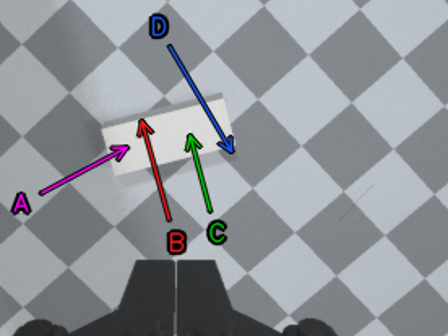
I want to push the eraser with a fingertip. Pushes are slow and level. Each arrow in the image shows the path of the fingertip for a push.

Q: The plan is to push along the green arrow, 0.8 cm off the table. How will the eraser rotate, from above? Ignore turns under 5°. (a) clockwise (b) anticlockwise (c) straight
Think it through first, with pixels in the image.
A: The push goes from [210, 211] to [190, 135].
In the image, it goes mostly up.
The center of mass is at [168, 133].
The push's line passes right of the center of mass.
Pushing up, right of the center of mass, turns it counterclockwise.
Answer: b
